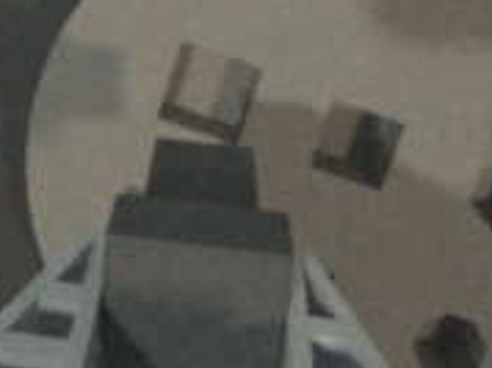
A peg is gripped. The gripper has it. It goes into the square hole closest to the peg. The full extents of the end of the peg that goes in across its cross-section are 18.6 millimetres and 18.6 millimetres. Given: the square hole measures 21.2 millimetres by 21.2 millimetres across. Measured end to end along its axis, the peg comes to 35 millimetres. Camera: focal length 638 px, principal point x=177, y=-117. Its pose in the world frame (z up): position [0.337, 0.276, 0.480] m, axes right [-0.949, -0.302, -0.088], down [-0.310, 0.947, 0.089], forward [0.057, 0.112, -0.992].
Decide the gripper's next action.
Swing the peg's back end 2° closer to the camera, pivoting on its tip. Turn it 13° clockwise, as seen from its back end. Shift the peg 1.0 mm closer to the camera. Then push it straight in.
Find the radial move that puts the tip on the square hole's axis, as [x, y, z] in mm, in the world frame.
[0.3, -0.9, 0.0]
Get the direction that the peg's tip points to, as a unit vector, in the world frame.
[0.02, -0.03, -1.00]
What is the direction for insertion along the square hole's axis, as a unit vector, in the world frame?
[0.00, 0.00, -1.00]
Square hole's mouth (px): x=209, y=94
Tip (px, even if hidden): x=201, y=184
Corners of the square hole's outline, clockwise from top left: x=182, y=42, x=262, y=69, x=236, y=146, x=157, y=118
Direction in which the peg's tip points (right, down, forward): [0.08, -0.13, 0.99]
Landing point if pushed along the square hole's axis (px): x=209, y=98
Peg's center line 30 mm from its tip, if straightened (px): x=190, y=299
